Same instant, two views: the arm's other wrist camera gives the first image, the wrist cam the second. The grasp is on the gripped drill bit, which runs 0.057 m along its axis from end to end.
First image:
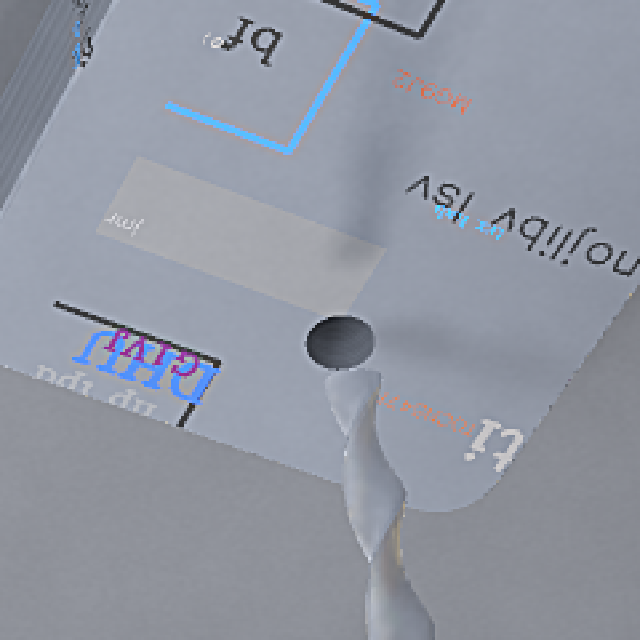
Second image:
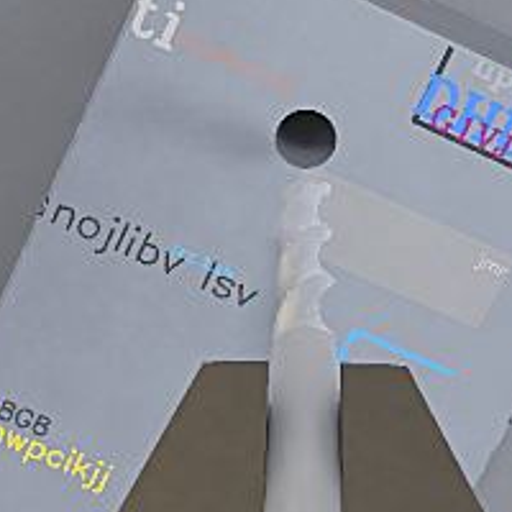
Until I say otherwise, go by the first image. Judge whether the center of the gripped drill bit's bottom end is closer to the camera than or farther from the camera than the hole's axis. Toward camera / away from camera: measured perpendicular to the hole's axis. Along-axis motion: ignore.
Closer
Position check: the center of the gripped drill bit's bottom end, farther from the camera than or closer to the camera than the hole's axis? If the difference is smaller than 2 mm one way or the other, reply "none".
Closer
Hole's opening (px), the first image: (340, 343)
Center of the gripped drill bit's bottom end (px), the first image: (353, 378)
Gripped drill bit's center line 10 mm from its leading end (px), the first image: (375, 497)
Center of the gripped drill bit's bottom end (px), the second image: (306, 191)
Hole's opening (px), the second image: (305, 139)
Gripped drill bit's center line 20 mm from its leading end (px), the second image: (305, 285)
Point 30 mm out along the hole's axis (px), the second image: (304, 272)
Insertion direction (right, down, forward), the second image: [0.00, -0.32, 0.95]
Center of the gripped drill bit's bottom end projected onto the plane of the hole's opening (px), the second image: (306, 168)
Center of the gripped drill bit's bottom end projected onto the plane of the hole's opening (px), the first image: (341, 315)
